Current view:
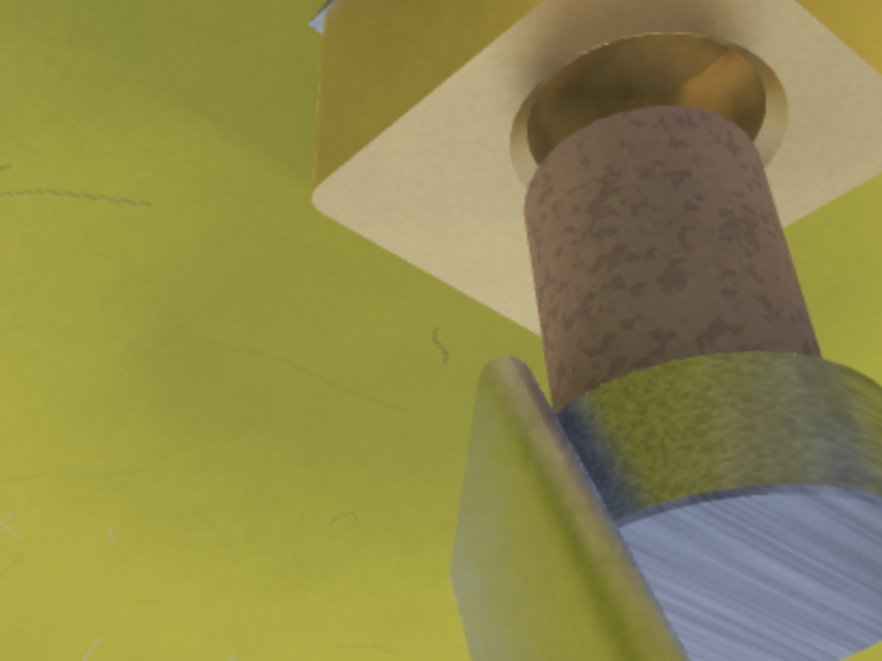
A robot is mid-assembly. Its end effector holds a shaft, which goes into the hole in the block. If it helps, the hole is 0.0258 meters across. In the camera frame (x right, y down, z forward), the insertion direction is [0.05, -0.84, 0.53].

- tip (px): [641, 197]
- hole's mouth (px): [645, 137]
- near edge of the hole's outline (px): [635, 50]
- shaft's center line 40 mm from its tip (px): [712, 515]
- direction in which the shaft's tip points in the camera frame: [0.00, -0.80, 0.60]
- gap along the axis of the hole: 8.7 mm
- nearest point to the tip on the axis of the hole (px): [653, 196]
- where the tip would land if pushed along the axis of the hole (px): [634, 137]

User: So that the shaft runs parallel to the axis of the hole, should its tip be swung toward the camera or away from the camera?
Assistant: toward
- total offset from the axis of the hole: 1.2 mm
